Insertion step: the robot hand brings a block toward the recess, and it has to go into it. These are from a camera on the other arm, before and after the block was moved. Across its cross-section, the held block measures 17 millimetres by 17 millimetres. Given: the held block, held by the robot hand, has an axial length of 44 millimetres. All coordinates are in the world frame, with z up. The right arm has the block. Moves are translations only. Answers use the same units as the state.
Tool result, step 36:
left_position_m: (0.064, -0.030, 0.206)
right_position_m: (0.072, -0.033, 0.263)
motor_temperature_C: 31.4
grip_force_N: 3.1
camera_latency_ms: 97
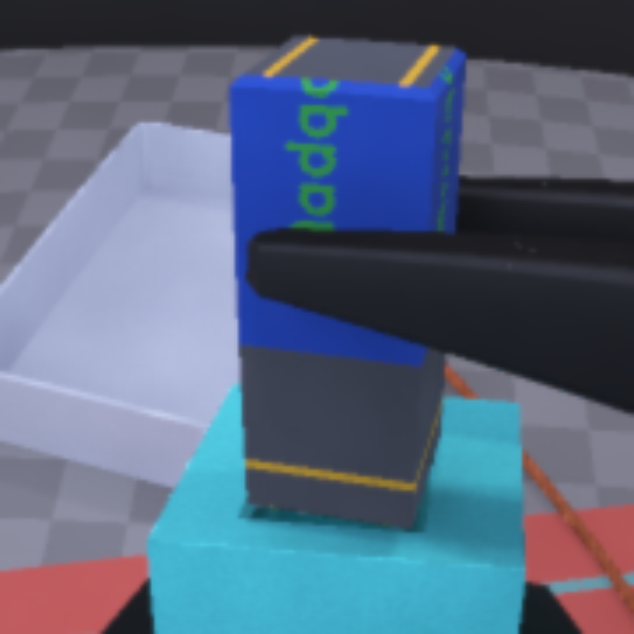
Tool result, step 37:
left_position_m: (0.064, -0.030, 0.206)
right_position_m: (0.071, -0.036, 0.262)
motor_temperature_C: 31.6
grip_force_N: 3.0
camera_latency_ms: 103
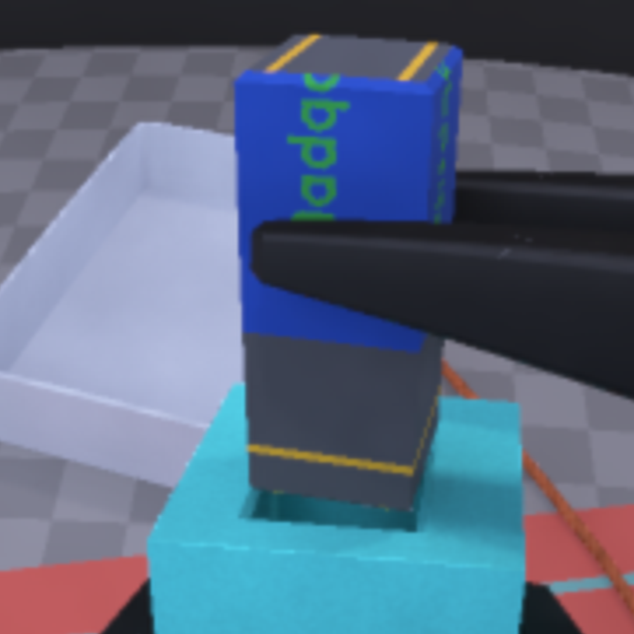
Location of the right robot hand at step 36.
(0.072, -0.033, 0.263)
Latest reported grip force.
3.0 N
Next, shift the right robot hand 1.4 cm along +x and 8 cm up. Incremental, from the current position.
(0.014, 0.000, 0.080)
